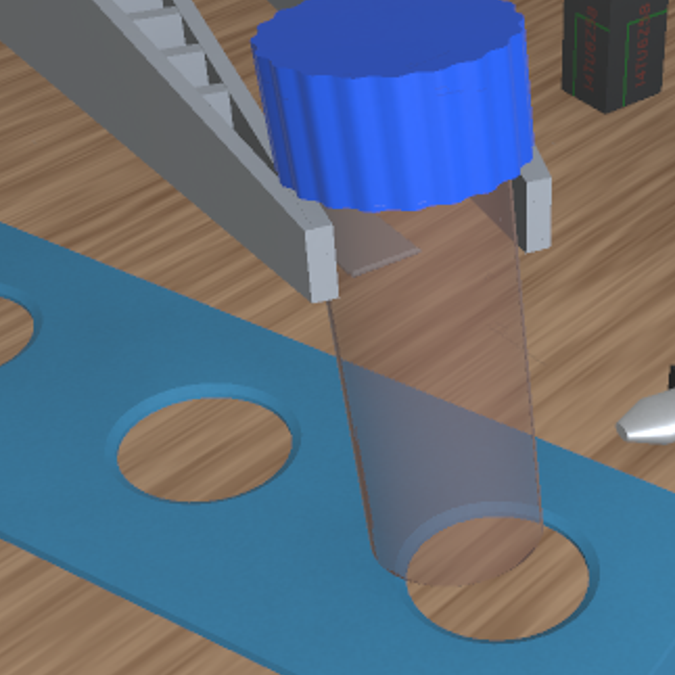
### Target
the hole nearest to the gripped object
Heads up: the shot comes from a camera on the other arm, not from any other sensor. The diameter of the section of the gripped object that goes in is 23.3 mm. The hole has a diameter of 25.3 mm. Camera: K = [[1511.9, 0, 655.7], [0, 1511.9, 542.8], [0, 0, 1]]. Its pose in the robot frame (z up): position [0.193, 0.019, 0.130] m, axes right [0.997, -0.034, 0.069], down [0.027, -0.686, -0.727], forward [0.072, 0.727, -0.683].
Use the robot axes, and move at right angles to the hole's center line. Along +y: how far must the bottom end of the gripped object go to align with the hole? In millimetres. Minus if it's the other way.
0

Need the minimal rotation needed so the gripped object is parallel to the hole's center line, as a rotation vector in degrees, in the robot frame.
[5, 5, 0]

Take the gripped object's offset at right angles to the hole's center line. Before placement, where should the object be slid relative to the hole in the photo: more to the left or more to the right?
It should be slid more to the right.

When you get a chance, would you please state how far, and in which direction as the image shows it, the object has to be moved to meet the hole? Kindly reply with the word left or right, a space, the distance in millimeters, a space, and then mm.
right 5 mm

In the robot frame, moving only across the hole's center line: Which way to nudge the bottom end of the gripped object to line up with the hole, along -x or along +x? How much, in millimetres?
+x, 5 mm

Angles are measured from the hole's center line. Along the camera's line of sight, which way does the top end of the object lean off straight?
Away from the camera

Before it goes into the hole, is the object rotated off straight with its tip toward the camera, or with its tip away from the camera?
It's rotated with its tip toward the camera.

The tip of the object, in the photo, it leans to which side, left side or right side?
right

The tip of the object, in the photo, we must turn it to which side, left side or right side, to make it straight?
left

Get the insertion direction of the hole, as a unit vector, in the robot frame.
[0.00, 0.00, -1.00]

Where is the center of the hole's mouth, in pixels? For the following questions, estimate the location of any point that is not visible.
(498, 569)

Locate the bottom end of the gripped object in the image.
(457, 537)

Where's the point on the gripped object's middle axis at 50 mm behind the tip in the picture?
(411, 193)

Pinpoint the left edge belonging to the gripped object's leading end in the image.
(380, 543)

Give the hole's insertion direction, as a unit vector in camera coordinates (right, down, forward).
[-0.07, 0.73, 0.68]

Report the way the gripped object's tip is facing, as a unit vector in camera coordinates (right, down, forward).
[0.03, 0.79, 0.61]

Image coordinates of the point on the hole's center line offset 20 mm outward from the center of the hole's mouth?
(497, 458)

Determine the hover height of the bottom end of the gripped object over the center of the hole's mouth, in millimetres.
6 mm

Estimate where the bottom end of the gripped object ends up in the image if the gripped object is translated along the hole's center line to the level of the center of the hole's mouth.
(458, 567)
